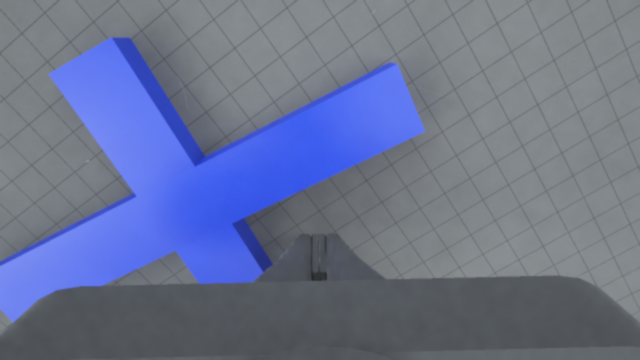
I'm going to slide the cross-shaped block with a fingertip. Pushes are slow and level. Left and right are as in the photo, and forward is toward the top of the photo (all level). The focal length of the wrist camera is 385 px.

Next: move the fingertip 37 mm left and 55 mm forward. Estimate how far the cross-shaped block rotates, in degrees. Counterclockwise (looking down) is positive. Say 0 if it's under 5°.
33
